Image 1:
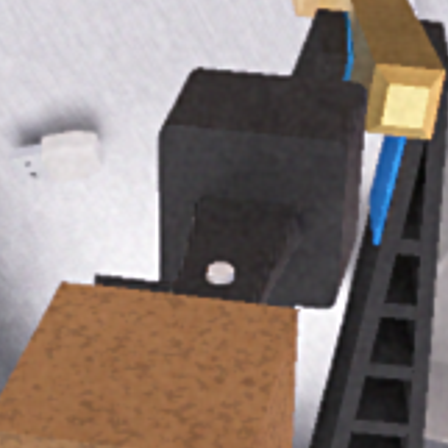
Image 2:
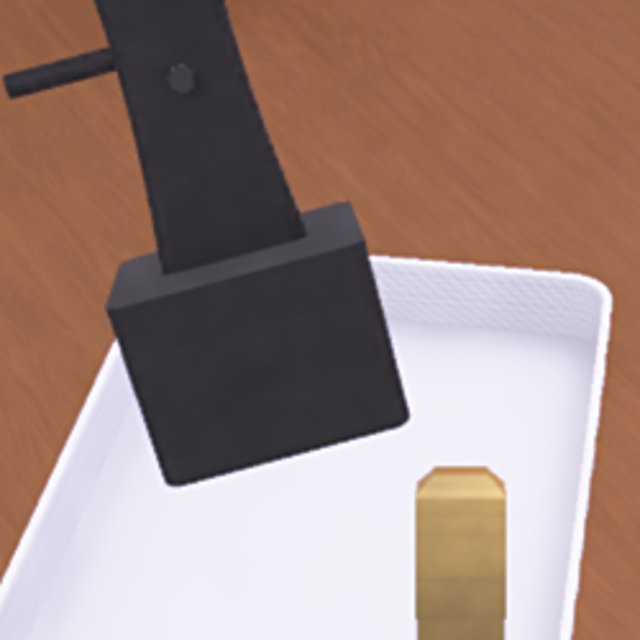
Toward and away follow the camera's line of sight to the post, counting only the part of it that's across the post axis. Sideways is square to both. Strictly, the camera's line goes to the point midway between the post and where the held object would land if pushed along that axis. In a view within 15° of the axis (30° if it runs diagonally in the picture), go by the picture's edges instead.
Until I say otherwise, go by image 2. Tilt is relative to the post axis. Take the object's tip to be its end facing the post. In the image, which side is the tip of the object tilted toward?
Right
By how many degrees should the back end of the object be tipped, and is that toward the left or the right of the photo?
14°, toward the right.
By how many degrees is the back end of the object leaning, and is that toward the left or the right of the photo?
14°, toward the left.
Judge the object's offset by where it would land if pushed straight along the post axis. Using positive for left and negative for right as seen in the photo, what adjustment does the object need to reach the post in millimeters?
-13 mm
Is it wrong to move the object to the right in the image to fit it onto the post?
No
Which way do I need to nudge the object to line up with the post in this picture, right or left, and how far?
Right, 13 mm
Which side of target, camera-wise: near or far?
Near.
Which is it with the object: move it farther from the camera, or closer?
Move it farther from the camera, 4 mm.
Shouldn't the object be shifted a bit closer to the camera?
No
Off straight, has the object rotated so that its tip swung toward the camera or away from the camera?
Away from the camera
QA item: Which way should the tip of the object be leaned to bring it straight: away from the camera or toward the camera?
The tip should be leaned 9° toward the camera.
